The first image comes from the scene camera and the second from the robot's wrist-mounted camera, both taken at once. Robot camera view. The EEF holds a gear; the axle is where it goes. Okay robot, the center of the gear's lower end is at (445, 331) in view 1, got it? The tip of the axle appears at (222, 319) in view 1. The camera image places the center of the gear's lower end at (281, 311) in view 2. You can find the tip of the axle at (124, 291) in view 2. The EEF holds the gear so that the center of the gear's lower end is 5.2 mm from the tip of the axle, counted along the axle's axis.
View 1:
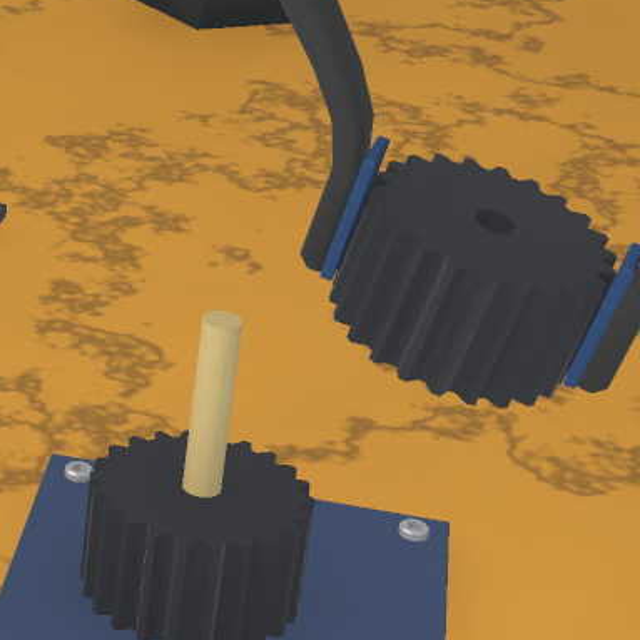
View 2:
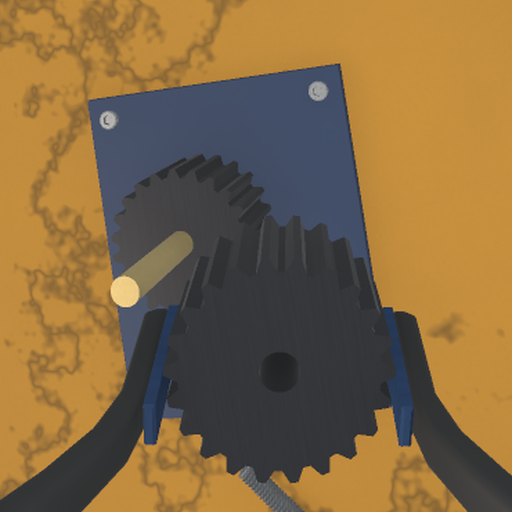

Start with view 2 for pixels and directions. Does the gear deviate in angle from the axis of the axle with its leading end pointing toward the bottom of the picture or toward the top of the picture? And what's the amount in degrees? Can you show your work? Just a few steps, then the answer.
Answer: Leading end at (281, 311)
10 mm back along its center line: (280, 342)
If it were straight, that would be at (265, 338)
The difference has a component of 3.9 px toward the bottom of the picture
At about 6.62 px/mm, that's 3.9 / 6.62 = 0.6 mm
Its back end leans asin(0.6 / 10) = 3° that way, so its leading end points toward the top of the picture
Answer: Up, 3 deg
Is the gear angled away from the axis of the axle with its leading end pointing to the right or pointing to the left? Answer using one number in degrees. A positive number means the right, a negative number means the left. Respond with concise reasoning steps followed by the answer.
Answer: Leading end at (281, 311)
10 mm back along its center line: (280, 342)
If it were straight, that would be at (265, 338)
The difference has a component of 14.1 px to the right
At about 6.45 px/mm, that's 14.1 / 6.45 = 2.2 mm
Its back end leans asin(2.2 / 10) = 13° that way, so its leading end points to the left
Answer: -13
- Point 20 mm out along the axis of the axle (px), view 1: (238, 189)
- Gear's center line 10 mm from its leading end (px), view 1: (472, 272)
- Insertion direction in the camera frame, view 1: [-0.04, 0.91, 0.41]
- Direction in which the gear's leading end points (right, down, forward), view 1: [-0.21, 0.82, 0.53]
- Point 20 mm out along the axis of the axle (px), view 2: (67, 340)
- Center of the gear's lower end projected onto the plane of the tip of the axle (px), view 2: (287, 299)
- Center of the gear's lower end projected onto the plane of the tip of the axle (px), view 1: (439, 365)
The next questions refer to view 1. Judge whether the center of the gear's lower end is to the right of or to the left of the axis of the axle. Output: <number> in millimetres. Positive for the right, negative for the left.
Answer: 29.9
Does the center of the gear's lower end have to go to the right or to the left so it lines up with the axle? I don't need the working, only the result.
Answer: Left
